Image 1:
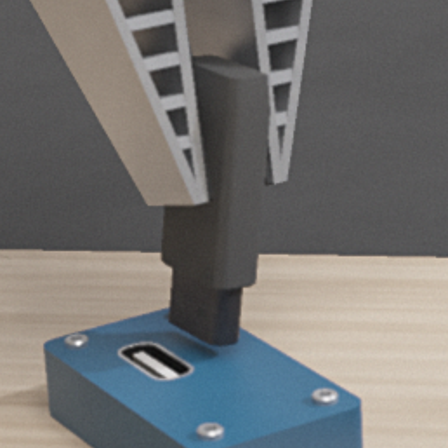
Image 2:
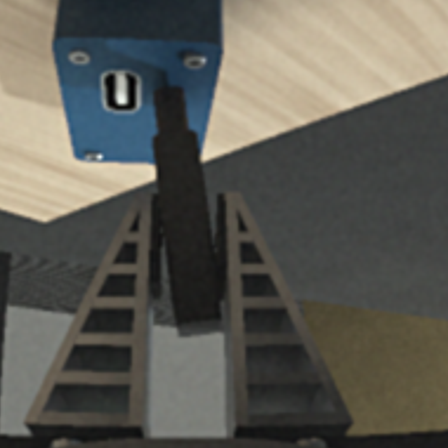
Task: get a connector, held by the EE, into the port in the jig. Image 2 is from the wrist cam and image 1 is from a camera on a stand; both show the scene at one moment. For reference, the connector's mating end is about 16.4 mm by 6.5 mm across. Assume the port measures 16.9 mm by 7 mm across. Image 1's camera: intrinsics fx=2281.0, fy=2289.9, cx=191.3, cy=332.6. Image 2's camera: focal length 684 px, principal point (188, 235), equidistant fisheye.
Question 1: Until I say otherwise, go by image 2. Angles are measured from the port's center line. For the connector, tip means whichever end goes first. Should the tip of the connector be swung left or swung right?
It should be swung right.

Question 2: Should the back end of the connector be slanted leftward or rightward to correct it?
It should be slanted leftward.

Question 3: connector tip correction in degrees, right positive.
8.5

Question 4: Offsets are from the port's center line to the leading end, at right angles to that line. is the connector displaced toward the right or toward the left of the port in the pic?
toward the right

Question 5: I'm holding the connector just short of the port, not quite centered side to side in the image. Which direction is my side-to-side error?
Rightward.

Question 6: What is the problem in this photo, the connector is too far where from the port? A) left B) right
B

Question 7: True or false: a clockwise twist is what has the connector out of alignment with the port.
False
